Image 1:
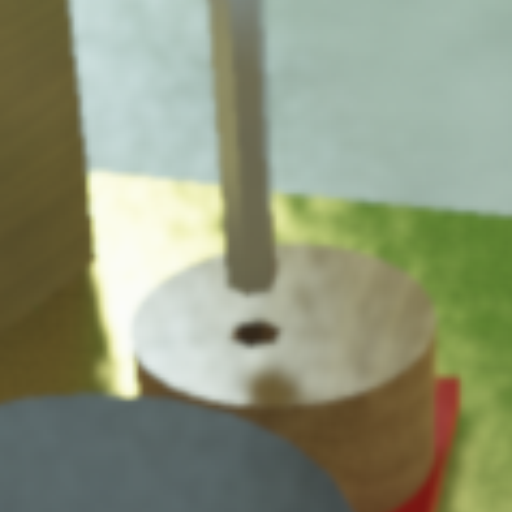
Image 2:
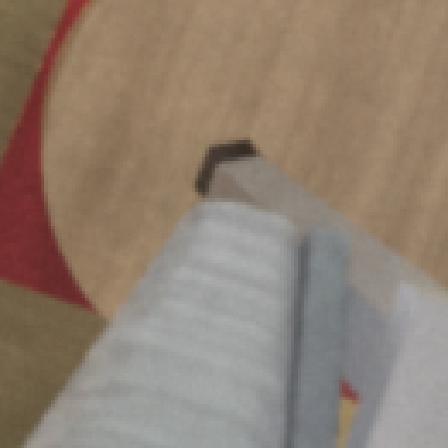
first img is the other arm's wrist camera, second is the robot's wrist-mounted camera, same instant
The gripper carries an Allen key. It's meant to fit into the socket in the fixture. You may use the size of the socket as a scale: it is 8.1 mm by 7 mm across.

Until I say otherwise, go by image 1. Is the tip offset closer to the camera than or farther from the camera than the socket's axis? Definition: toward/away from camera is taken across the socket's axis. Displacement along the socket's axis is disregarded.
Closer

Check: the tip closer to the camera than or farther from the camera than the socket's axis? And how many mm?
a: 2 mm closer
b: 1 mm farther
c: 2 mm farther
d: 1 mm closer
d

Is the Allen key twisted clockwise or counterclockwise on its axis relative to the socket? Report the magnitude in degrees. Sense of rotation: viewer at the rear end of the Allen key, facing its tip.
0°
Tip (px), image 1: (251, 284)
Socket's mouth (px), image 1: (255, 333)
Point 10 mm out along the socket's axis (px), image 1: (252, 275)
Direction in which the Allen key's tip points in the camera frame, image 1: [0.04, 0.80, 0.59]
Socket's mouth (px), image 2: (234, 178)
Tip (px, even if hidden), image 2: (243, 196)
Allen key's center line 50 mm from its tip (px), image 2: (344, 291)
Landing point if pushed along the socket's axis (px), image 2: (231, 185)
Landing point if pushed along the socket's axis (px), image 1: (254, 336)
